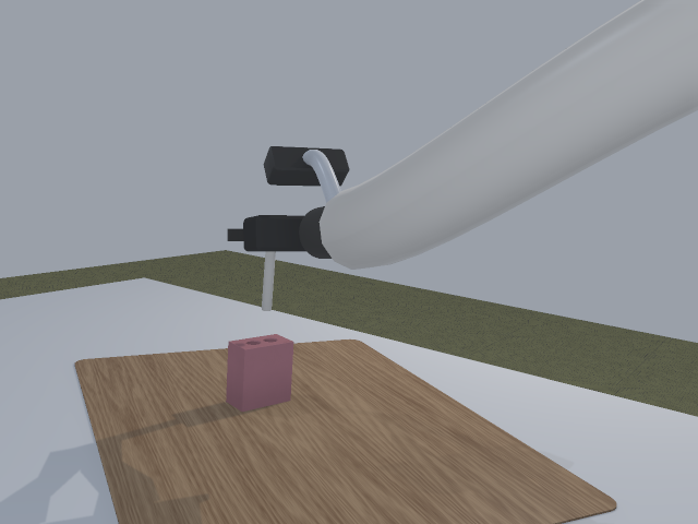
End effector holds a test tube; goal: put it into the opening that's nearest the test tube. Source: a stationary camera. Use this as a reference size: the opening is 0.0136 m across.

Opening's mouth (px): [269, 339]
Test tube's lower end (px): [266, 310]
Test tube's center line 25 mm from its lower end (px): [268, 285]
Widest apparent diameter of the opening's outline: 14 px
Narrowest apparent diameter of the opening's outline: 4 px
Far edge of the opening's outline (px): [269, 337]
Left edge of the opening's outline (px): [262, 339]
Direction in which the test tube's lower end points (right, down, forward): [-0.09, 0.98, 0.18]
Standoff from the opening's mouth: 30.3 mm
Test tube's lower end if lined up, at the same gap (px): [271, 309]
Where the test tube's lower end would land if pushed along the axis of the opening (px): [265, 340]
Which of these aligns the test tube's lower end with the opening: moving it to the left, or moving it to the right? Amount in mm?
4.6 mm right
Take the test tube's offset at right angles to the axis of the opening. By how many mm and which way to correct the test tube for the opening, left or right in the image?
4.6 mm right
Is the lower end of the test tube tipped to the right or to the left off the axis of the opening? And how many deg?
1° left
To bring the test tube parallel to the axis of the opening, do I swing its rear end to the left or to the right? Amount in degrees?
1° left
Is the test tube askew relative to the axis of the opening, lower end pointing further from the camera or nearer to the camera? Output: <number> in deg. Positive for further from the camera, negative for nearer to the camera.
2
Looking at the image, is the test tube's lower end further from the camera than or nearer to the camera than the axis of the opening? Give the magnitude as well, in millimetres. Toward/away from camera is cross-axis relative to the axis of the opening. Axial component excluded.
Unclear from this view: probably between 15.0 mm nearer and 1.0 mm further. I'd look again from closer, or from another side.
